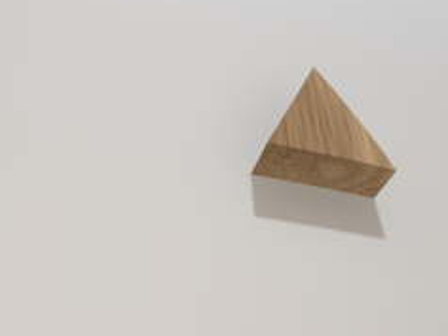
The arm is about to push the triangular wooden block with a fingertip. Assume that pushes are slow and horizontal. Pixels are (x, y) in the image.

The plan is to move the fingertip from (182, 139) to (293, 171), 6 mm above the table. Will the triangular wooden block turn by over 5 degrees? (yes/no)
yes
